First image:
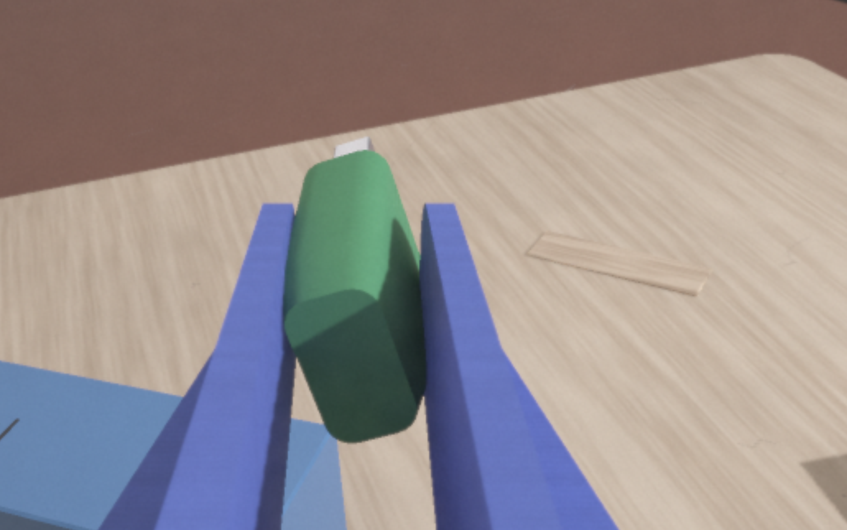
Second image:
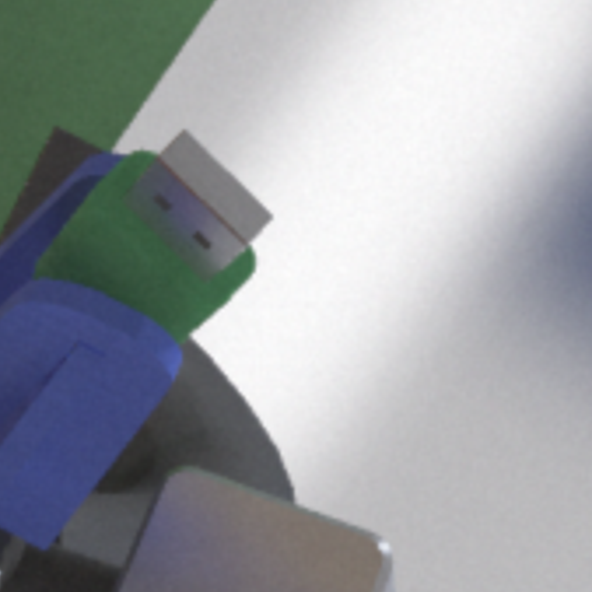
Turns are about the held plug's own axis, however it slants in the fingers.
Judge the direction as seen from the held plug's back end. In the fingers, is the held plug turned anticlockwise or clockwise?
anticlockwise

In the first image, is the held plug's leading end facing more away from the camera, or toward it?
away
